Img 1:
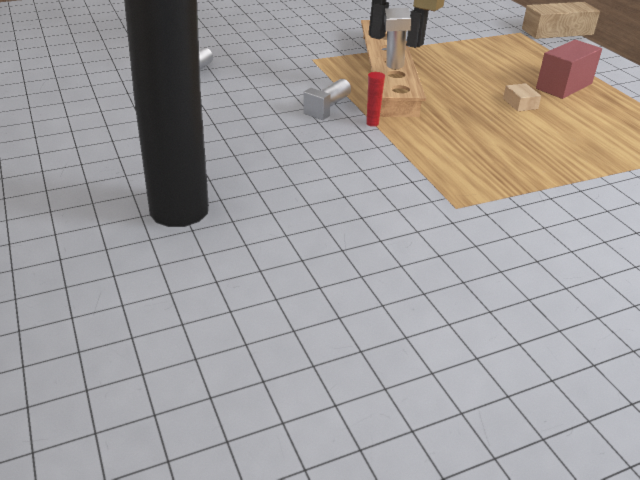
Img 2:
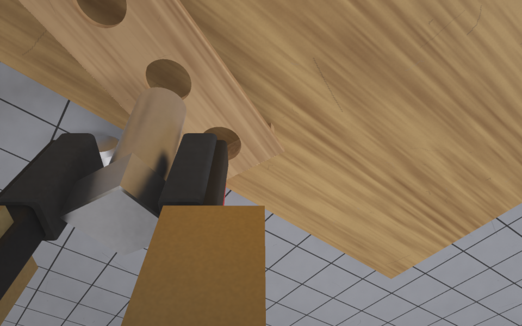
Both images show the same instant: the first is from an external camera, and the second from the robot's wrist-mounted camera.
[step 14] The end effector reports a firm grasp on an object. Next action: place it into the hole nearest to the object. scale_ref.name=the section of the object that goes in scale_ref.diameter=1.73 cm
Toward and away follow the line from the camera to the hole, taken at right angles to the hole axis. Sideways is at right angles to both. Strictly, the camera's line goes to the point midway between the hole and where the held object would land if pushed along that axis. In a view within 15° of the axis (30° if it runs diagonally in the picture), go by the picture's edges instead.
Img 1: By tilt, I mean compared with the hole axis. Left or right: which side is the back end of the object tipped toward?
Left
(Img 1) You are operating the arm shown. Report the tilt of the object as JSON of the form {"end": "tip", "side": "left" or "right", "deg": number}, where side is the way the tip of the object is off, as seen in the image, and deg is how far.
{"end": "tip", "side": "right", "deg": 3}
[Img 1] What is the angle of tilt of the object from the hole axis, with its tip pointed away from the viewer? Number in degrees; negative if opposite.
6
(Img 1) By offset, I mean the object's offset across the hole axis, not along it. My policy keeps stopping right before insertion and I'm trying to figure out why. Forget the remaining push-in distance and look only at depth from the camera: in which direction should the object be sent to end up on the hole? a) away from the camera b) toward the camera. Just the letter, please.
a
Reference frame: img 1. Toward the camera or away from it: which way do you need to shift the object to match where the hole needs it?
Away
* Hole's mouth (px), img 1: (396, 74)
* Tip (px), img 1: (395, 66)
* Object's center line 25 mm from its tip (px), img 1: (396, 41)
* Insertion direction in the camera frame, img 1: [-0.03, 0.79, 0.61]
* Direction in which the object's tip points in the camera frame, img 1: [0.04, 0.73, 0.68]
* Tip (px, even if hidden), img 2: (163, 104)
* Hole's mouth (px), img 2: (167, 82)
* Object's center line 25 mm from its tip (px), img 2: (146, 152)
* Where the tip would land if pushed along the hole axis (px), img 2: (168, 92)
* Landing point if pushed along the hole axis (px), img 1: (394, 75)
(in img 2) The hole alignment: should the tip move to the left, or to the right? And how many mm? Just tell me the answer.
Left, 2.0 mm
